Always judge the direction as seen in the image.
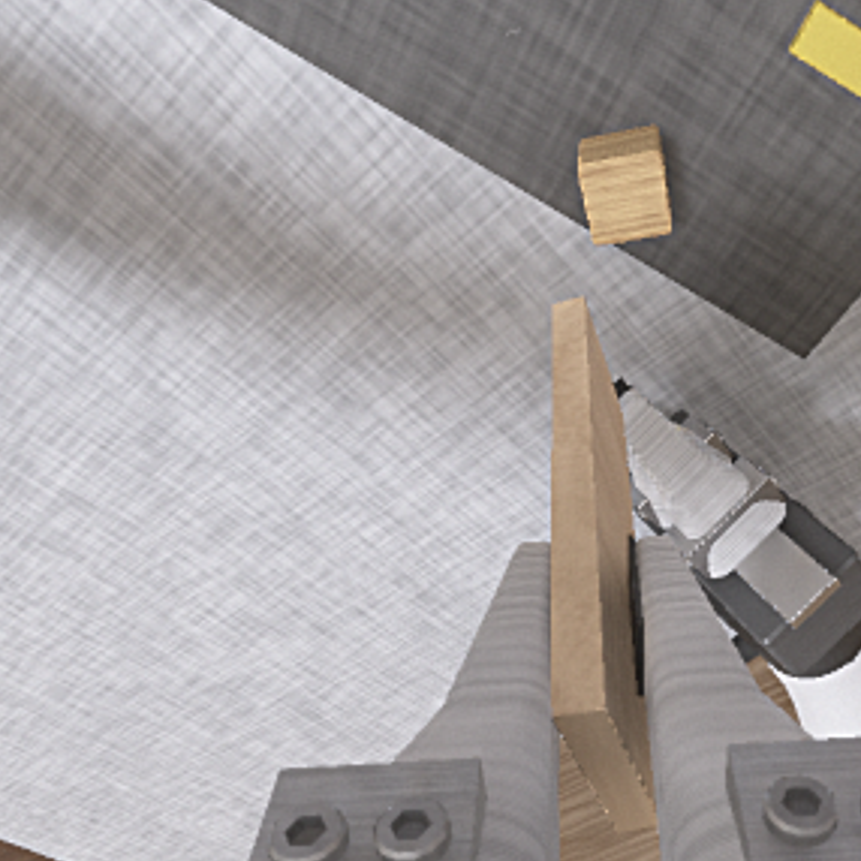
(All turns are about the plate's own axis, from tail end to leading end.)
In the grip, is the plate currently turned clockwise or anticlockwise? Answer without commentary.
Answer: anticlockwise
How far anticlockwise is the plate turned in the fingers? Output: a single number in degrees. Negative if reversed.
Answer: 15
